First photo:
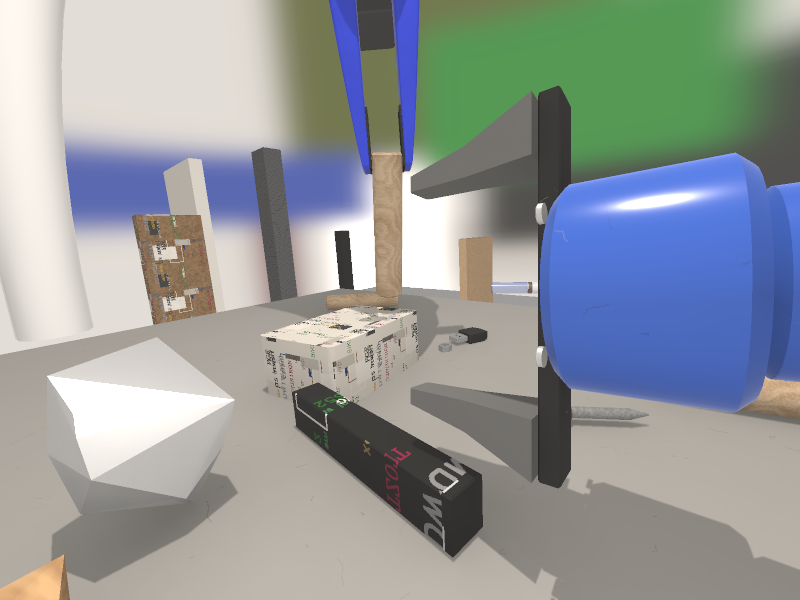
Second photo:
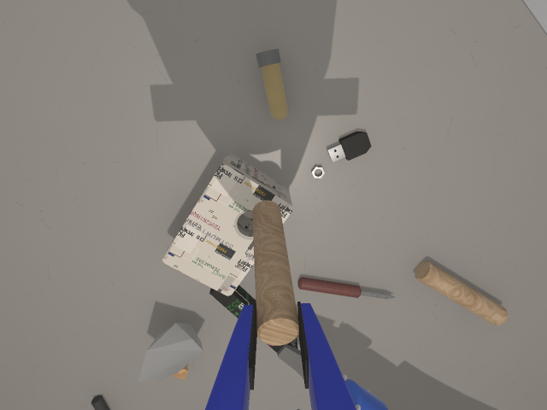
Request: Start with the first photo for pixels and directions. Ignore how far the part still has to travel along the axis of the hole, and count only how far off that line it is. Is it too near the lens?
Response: No
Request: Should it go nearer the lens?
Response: Yes
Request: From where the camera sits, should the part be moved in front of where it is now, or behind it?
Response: in front
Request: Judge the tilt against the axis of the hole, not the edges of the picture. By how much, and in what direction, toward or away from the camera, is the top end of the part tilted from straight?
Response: 14° toward the camera
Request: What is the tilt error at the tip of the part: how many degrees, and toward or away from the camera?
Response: 14° away from the camera
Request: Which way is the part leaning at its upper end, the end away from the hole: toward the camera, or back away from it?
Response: Toward the camera
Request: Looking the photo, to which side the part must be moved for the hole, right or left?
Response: Left
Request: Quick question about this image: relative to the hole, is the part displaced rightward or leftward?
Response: It's displaced rightward.
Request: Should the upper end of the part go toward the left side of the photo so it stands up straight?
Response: Yes
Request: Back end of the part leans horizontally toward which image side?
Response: Right
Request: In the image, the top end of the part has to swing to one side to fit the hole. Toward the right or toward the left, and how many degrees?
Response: Toward the left, 2°
